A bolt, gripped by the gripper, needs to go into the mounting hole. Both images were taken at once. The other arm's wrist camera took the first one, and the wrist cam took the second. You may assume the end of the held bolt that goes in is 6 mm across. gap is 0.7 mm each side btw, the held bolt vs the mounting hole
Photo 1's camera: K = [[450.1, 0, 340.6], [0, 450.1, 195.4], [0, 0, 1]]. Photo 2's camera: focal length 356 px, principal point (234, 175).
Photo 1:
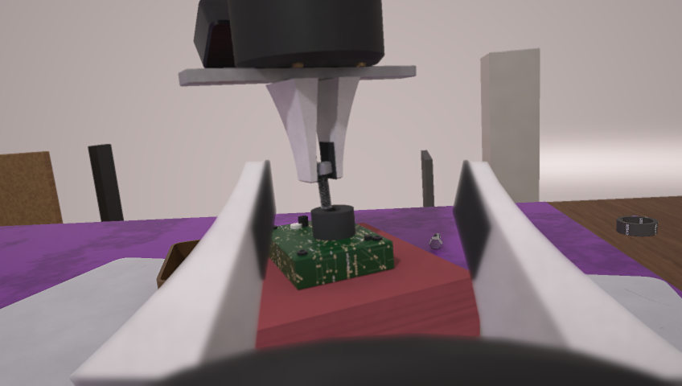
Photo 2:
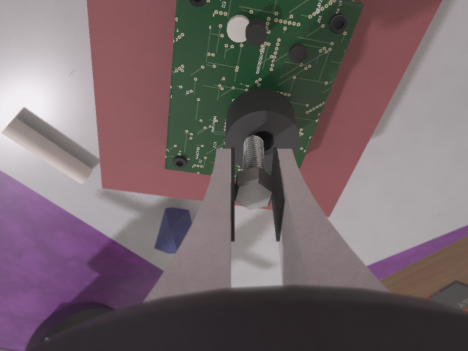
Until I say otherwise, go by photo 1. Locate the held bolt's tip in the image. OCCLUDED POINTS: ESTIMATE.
(326, 207)

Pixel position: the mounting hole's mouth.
(332, 209)

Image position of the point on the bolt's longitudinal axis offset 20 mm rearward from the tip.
(321, 169)

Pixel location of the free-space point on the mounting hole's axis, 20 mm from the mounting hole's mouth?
(329, 171)

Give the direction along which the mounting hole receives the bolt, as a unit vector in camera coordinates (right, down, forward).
[0.08, 0.98, 0.18]

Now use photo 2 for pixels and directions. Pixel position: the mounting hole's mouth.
(262, 143)

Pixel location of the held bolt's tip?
(253, 143)

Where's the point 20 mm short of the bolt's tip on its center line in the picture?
(253, 187)

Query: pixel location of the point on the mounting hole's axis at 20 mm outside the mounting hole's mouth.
(267, 188)

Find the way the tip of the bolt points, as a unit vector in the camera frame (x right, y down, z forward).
[0.04, -0.63, 0.77]

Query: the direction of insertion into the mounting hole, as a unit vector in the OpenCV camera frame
[0.00, -0.65, 0.76]

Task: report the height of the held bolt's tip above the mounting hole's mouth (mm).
1.2 mm

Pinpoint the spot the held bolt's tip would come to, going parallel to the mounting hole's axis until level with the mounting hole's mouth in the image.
(253, 140)

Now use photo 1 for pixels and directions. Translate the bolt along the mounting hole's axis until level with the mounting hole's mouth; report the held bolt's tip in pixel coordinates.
(326, 209)

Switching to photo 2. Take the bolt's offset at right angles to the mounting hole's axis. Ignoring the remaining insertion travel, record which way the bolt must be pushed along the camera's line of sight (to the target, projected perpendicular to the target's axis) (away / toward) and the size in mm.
Away, 1.3 mm

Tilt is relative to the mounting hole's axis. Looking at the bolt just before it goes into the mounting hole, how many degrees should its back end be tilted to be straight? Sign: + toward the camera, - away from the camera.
-2°
